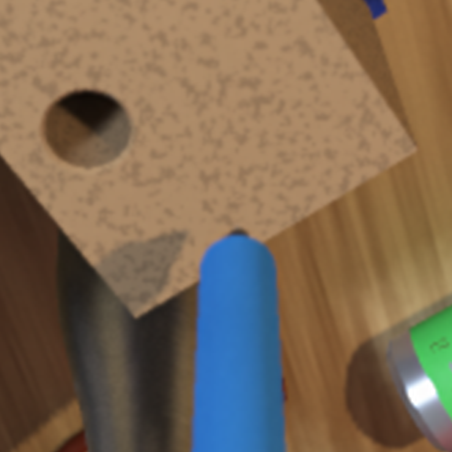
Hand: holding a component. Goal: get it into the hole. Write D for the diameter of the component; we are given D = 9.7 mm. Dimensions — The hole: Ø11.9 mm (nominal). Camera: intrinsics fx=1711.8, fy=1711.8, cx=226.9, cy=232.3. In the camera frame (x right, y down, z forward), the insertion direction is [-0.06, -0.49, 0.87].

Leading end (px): [237, 228]
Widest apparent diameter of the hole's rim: 87 px
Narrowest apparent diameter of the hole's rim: 77 px
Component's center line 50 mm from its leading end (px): [238, 419]
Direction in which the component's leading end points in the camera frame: [0.00, -0.41, 0.91]
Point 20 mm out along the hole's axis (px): [85, 201]
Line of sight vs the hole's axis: 26 deg
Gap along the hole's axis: 13 mm
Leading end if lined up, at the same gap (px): [86, 176]
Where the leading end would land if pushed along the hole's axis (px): [231, 182]
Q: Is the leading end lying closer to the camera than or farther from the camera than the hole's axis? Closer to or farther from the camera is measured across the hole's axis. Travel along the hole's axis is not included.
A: Farther
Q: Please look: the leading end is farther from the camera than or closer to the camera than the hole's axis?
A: Farther
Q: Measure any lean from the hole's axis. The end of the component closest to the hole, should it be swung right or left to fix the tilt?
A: It should be swung left.
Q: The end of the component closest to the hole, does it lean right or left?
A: It leans right.
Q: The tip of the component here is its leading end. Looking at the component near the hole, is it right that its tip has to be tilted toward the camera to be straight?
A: Yes
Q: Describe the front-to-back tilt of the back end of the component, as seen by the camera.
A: Leaning toward the camera
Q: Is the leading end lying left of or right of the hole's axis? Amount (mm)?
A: Right, 20 mm
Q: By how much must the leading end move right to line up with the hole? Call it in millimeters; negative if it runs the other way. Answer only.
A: -20
